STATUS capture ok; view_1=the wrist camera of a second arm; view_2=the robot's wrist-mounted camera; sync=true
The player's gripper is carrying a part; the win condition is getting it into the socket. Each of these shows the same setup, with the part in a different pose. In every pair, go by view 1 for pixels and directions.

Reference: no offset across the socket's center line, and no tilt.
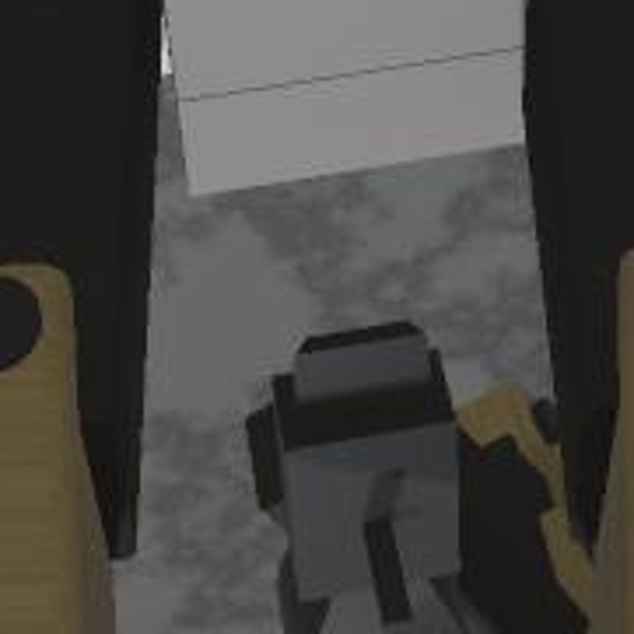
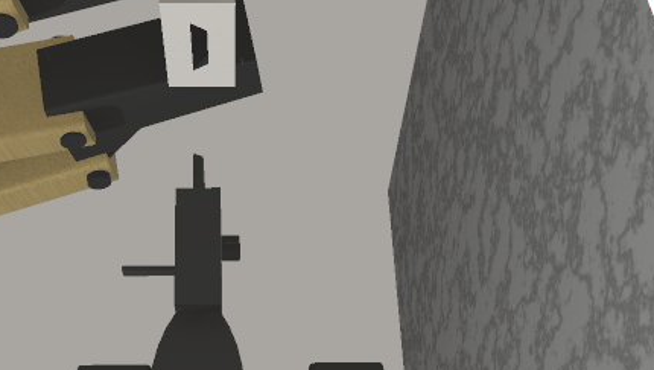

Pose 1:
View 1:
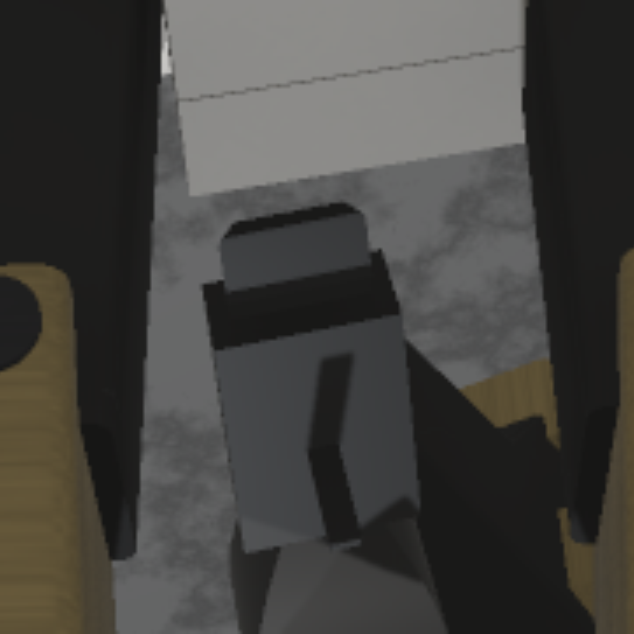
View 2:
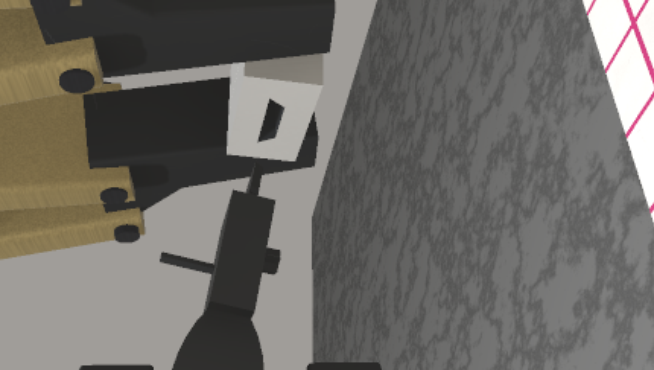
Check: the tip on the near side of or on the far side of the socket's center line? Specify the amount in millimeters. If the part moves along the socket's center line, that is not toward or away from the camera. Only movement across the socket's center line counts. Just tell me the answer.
near side, 2.0 mm

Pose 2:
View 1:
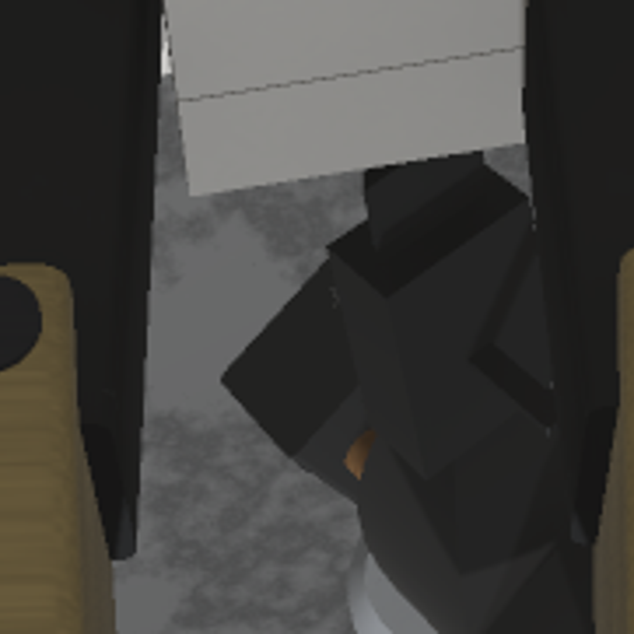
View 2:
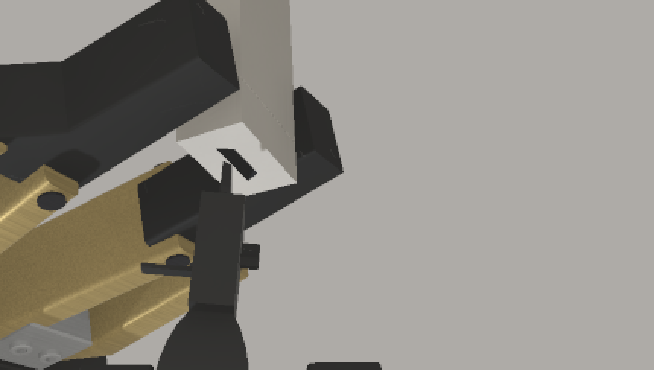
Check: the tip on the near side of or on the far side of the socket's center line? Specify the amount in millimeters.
far side, 0.7 mm

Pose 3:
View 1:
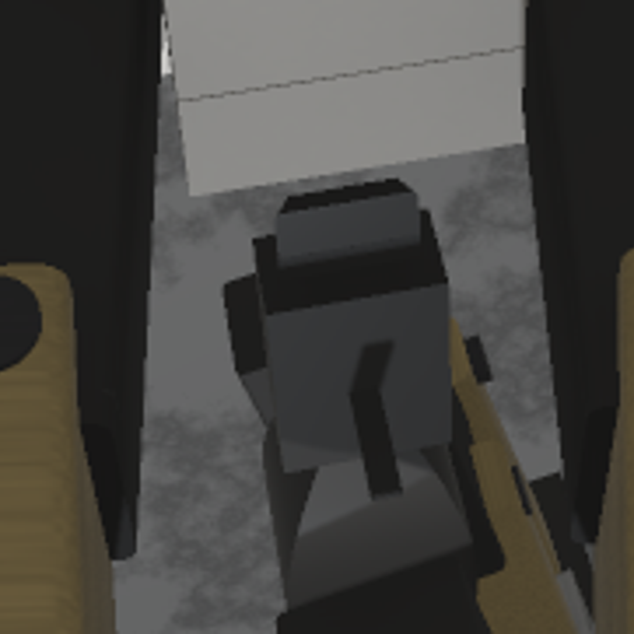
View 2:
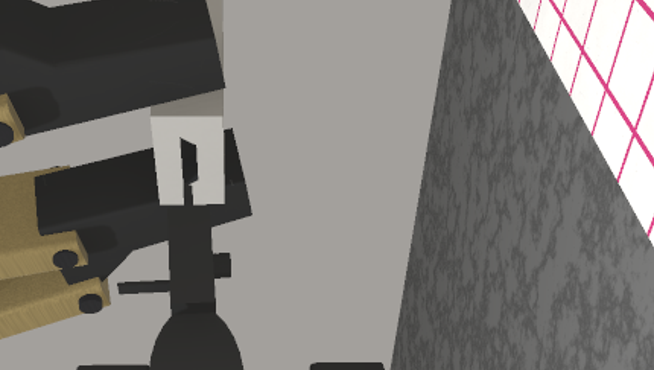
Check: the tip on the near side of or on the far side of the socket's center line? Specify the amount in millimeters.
0.0 mm
